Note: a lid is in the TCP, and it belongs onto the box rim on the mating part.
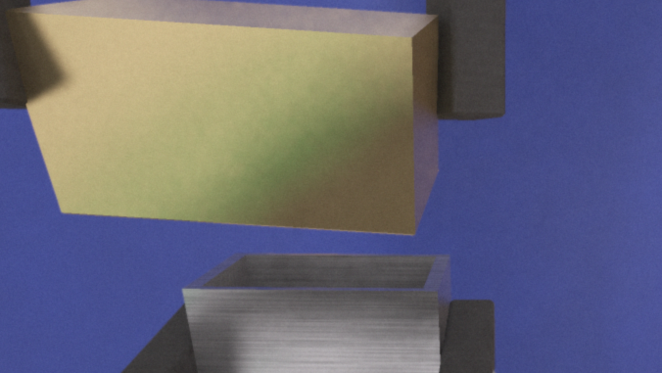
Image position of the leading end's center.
[273, 191]
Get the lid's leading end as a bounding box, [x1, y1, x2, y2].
[62, 156, 437, 236]
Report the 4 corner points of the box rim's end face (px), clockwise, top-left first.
[182, 288], [235, 253], [450, 254], [437, 291]
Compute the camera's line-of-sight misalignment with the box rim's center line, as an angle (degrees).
71°
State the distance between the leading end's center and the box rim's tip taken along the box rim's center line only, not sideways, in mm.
16.8 mm
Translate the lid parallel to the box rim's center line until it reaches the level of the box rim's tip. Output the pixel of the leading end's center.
[285, 291]
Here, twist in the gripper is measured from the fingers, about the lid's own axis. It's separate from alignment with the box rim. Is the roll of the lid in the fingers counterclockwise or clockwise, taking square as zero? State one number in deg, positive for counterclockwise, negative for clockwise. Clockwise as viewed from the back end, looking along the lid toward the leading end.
-24
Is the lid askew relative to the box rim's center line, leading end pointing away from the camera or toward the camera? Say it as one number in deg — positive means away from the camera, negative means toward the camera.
+10
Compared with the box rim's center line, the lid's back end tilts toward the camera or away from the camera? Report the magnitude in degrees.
toward, 10°
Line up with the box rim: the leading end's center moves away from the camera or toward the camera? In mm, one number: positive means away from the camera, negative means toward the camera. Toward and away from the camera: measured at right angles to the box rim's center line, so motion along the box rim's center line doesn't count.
+8.6
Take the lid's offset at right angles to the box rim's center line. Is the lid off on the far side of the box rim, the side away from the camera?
No
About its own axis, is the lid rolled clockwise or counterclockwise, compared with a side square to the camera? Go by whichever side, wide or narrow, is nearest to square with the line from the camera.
clockwise
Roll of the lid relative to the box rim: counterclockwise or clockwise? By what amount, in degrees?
0°
